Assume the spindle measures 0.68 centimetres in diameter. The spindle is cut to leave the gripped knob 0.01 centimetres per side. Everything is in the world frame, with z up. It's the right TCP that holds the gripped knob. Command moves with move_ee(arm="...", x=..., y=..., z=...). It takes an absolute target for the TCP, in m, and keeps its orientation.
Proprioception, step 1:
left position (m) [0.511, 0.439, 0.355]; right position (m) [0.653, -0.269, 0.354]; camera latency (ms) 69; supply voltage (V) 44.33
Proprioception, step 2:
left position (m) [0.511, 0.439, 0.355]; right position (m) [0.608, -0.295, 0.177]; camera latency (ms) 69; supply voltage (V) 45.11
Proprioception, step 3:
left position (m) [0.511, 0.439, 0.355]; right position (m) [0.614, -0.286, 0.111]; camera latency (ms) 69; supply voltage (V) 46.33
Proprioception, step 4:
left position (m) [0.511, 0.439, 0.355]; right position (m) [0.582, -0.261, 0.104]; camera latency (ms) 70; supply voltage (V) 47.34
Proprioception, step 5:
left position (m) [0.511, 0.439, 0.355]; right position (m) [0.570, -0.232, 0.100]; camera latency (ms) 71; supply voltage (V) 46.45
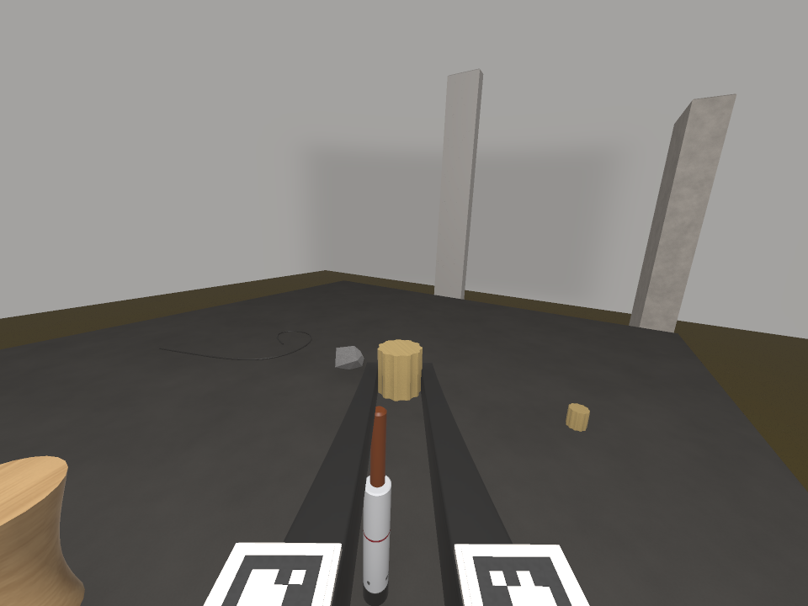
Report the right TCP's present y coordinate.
-0.232
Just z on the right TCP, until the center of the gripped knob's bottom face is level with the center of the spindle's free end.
move_ee(arm="right", x=0.570, y=-0.232, z=0.089)
